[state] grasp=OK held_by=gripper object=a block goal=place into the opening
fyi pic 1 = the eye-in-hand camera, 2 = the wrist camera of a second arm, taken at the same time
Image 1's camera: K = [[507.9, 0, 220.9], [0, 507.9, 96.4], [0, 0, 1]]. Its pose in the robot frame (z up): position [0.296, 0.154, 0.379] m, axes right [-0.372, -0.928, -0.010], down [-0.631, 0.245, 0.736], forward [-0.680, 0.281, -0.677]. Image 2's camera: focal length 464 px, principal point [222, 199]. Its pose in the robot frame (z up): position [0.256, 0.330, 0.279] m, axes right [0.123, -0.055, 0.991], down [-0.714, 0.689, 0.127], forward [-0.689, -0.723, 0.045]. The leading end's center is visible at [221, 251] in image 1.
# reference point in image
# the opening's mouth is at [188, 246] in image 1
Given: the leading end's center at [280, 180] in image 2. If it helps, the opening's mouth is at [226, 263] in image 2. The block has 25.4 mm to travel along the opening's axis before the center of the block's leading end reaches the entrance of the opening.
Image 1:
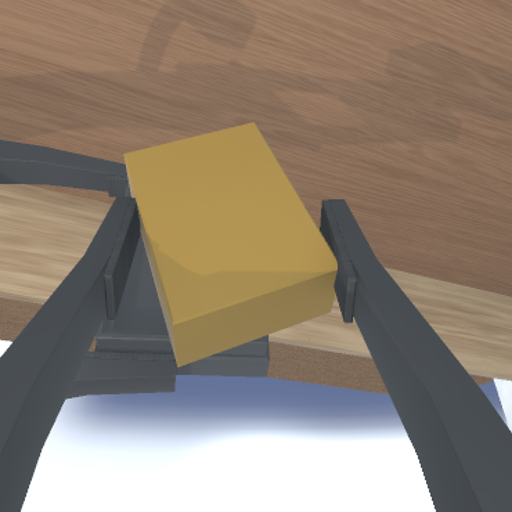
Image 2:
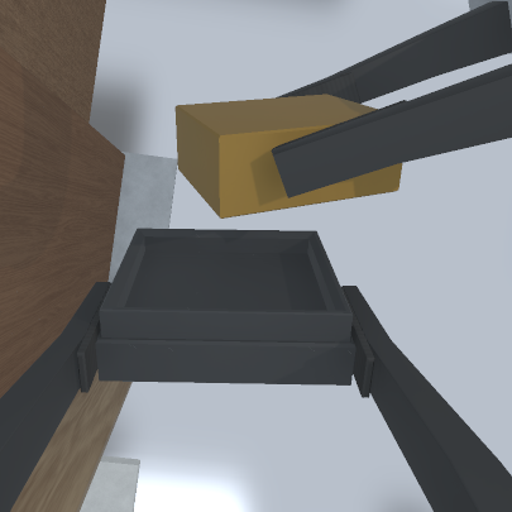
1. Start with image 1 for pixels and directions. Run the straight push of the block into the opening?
No. Turn the block 20° clockwise, as seen from its tail end. Move the block 11 mm left and 18 mm to the far side. Then slide it straight in.
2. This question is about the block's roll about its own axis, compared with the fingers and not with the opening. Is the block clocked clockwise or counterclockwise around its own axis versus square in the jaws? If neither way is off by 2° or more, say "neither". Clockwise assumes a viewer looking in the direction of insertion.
counterclockwise
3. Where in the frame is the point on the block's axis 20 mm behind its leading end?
[221, 211]
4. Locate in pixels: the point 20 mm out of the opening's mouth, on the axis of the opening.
[187, 213]
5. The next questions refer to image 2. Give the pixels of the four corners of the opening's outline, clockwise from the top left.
[144, 231], [309, 234], [337, 306], [115, 302]
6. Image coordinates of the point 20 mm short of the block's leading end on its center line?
[283, 122]
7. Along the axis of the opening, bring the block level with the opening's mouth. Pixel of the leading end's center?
[277, 248]
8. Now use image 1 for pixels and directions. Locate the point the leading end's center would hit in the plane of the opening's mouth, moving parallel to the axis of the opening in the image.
[219, 292]
